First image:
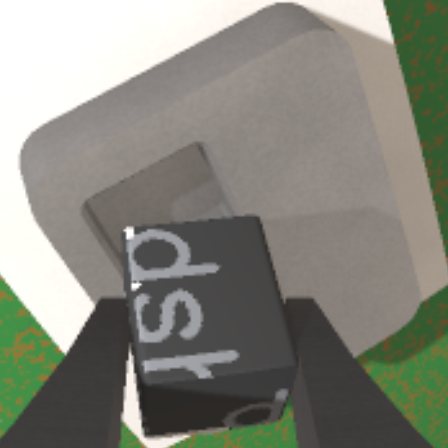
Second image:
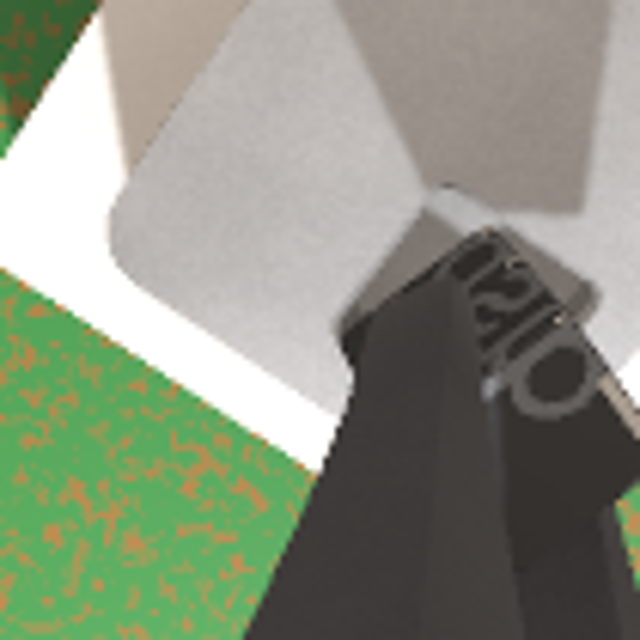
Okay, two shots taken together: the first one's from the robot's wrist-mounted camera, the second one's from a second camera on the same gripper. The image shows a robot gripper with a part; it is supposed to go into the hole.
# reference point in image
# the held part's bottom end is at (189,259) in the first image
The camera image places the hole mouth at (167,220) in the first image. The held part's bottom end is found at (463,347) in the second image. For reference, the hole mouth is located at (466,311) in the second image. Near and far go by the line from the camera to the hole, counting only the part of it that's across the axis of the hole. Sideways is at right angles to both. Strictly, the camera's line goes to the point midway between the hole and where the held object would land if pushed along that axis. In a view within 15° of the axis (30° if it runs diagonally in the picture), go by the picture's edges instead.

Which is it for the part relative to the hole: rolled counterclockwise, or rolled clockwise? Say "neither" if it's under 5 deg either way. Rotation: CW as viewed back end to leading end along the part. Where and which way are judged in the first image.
Clockwise

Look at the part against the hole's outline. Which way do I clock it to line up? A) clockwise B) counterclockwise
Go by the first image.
B

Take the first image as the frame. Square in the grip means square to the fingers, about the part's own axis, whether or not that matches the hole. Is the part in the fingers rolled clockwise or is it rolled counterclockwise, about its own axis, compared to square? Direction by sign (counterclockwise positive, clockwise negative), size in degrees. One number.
-1.9

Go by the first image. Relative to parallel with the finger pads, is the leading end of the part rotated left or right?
Left

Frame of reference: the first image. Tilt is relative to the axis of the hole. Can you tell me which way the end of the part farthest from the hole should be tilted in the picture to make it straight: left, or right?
Right

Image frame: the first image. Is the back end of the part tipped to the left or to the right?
left

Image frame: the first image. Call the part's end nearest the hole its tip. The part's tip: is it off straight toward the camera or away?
Toward, by 11.2°.

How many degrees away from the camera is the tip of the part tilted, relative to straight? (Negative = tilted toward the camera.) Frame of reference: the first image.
-11.2°

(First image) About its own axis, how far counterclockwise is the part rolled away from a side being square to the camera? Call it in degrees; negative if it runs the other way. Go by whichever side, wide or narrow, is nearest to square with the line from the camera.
-8.1

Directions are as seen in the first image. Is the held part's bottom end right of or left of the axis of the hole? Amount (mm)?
0 mm
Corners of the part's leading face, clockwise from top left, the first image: (120,226), (260,212), (247,286), (124,300)
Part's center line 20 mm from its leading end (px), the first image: (214,389)
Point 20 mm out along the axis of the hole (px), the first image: (217,309)
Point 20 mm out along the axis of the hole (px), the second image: (456,400)
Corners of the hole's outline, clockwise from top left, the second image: (443,185), (599,294), (486,431), (334,329)
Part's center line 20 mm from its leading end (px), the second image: (529,441)
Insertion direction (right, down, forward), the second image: [0.10, -0.40, 0.91]
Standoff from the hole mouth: 9 mm
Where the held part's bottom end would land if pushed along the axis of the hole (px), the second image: (467,309)
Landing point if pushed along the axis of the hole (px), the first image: (168,221)
